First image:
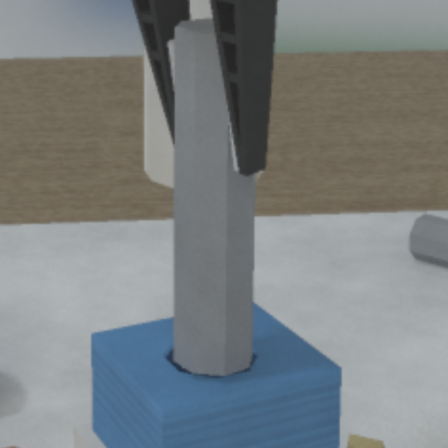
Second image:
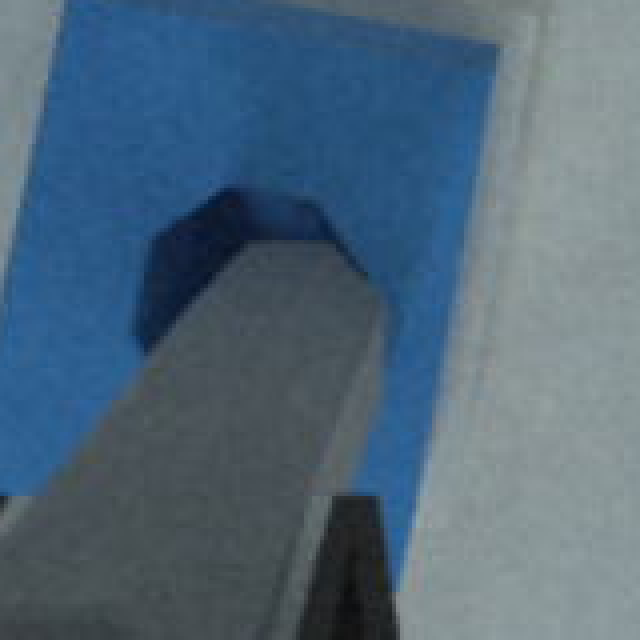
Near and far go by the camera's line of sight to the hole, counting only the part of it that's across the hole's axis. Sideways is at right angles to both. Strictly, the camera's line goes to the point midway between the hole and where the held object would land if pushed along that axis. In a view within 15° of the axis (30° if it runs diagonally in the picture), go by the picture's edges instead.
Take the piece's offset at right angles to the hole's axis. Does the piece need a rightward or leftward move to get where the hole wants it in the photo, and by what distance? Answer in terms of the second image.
Leftward, 5.9 mm
